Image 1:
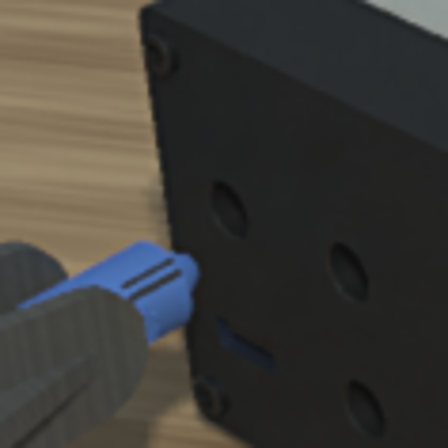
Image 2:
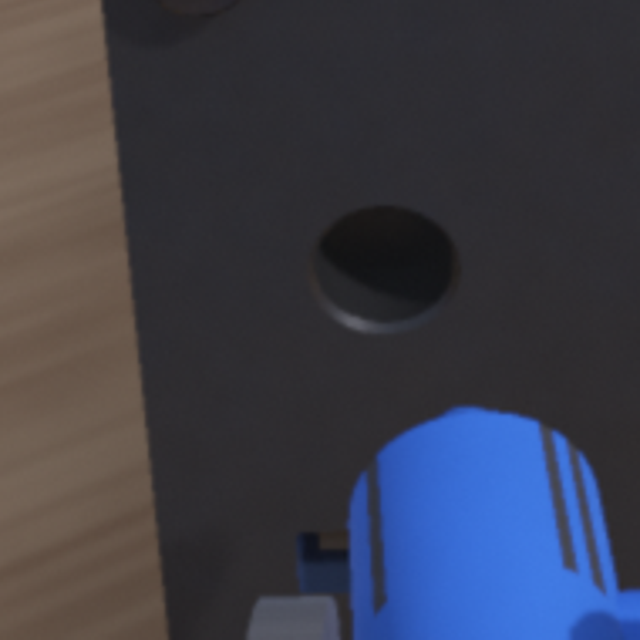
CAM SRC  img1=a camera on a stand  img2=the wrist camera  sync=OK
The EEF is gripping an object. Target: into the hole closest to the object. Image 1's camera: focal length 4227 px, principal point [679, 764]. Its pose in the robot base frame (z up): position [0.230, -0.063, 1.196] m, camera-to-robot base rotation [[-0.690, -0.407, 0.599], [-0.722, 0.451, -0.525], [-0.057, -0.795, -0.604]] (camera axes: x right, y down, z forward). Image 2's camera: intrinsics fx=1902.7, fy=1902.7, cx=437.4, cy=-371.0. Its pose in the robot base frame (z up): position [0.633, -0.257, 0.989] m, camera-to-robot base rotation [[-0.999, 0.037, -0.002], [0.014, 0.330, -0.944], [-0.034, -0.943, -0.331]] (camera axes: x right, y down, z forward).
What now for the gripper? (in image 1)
Tilt the object's rear end 2° toward the top of the picture and 3° away from the viewer, pivoting on its tip. Shift the object 4.5 mm toward the top of the picture and 2.0 mm away from the viewer. Then push it straight in.
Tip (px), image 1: [189, 267]
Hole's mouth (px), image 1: [227, 210]
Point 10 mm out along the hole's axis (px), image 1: [168, 239]
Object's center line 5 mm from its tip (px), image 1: [160, 283]
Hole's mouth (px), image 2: [384, 270]
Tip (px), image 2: [464, 437]
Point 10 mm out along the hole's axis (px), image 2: [381, 396]
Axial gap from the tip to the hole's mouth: 10.3 mm
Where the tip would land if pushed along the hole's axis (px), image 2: [459, 305]
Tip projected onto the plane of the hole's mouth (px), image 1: [249, 237]
